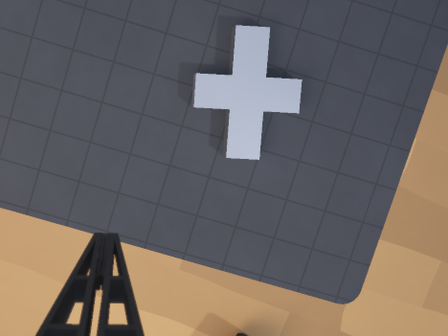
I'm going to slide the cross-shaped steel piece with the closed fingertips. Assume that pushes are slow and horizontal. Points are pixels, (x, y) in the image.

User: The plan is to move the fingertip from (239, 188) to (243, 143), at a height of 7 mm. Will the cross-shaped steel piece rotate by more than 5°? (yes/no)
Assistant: no

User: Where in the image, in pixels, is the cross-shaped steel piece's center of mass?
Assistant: (245, 93)

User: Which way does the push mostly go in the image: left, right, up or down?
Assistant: up
